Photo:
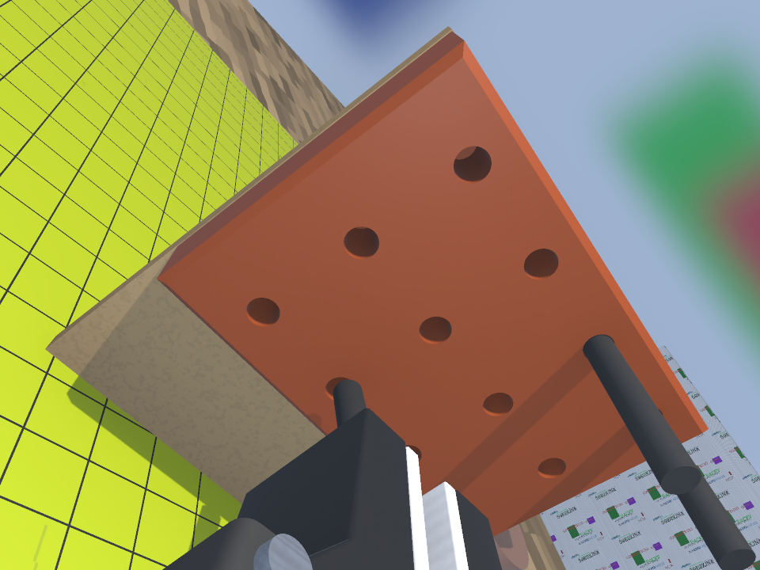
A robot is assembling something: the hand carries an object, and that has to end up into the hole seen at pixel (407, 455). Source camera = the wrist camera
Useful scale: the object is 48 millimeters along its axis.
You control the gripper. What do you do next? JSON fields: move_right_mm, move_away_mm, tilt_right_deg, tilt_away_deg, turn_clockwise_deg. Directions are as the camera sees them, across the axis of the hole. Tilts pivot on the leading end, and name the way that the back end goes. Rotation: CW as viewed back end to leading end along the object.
{"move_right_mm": 11.9, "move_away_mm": 20.7, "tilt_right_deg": -7, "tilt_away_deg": 10, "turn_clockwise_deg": 0}
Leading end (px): [347, 392]
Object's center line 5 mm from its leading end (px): [350, 405]
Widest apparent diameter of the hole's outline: 29 px
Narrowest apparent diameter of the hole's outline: 21 px
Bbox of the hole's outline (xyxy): [392, 445, 421, 466]
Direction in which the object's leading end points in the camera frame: [-0.14, -0.32, 0.94]
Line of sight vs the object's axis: 29°
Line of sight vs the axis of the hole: 45°
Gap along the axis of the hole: 3 mm
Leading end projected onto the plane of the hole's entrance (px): [347, 383]
